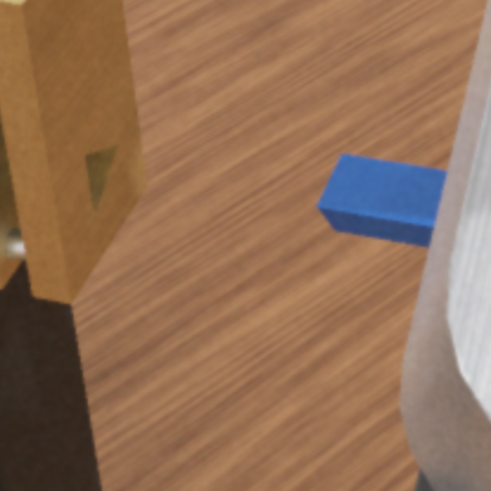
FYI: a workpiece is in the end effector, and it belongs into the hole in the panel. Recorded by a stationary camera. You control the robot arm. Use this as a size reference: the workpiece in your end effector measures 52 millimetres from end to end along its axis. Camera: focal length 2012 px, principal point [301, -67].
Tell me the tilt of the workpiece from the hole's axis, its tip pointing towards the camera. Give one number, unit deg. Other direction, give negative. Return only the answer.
0

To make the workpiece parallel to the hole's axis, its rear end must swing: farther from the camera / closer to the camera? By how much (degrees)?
0 degrees

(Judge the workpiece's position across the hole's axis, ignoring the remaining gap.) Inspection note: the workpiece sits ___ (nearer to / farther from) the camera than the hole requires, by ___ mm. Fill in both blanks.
Nearer to, 2.9 mm

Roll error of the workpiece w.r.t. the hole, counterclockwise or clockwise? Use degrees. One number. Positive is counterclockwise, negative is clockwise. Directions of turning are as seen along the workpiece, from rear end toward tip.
33

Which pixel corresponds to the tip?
[330, 196]

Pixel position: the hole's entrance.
[99, 172]

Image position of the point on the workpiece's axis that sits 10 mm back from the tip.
[391, 207]

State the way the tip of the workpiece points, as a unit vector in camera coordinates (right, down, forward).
[-0.94, -0.12, 0.31]

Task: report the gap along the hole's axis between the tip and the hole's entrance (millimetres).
40.1

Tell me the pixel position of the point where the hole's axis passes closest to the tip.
[332, 215]

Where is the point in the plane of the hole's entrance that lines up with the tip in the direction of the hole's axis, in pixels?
[95, 154]

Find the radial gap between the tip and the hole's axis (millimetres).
4.0
